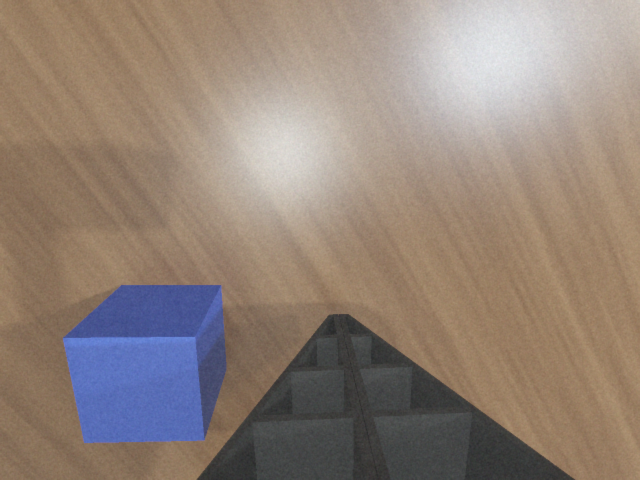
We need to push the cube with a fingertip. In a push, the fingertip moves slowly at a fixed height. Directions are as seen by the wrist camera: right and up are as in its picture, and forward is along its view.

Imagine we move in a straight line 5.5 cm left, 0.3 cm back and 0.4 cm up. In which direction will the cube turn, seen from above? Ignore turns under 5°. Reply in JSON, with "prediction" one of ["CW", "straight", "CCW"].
{"prediction": "CCW"}
